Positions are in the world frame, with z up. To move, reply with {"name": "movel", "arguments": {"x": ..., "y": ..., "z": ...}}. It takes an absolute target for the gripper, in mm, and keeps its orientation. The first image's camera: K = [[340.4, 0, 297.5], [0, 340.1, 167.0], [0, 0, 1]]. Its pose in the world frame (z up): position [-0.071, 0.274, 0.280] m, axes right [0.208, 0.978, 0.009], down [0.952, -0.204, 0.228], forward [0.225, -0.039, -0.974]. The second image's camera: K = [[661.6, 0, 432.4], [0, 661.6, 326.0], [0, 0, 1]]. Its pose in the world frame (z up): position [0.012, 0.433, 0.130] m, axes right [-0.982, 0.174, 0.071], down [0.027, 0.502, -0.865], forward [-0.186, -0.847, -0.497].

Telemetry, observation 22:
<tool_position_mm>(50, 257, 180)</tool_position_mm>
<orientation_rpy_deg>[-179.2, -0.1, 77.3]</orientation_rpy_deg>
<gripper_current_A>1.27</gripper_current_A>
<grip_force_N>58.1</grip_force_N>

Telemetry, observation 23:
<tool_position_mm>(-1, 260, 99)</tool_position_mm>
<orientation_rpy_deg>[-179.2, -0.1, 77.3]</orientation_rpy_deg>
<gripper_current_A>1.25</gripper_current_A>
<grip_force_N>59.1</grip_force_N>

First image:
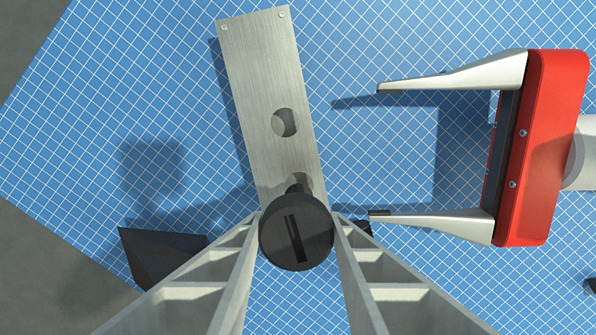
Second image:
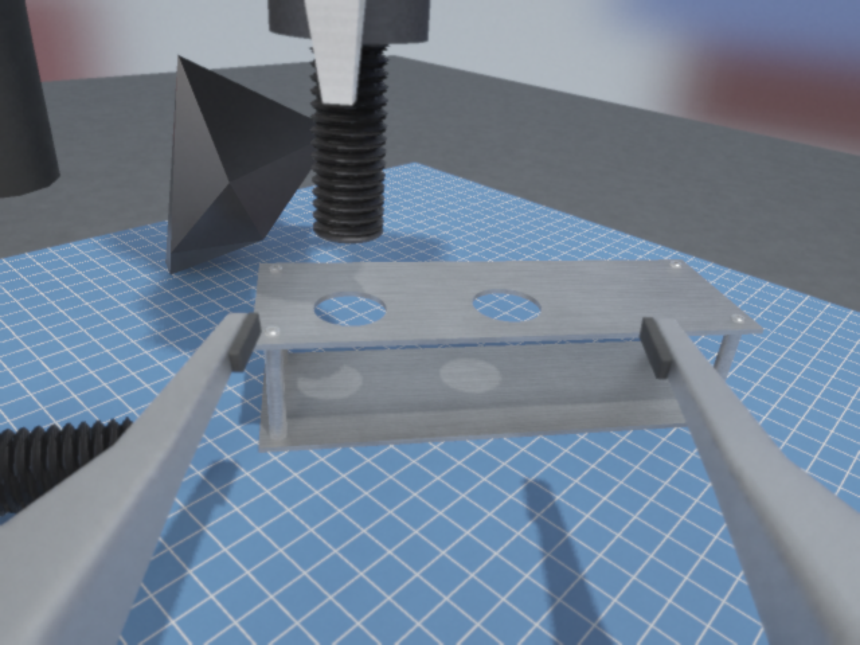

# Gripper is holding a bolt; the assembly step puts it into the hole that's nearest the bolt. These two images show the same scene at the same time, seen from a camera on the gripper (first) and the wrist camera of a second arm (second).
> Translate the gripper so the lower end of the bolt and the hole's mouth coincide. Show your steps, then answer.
Now at (-1, 260, 99)
Move by (-1, 1, -24)
x: -1 - 1 = -2
y: 260 + 1 = 261
z: 99 - 24 = 75
So: {"name": "movel", "arguments": {"x": -2, "y": 261, "z": 75}}

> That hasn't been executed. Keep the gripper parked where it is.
{"name": "movel", "arguments": {"x": -1, "y": 260, "z": 99}}
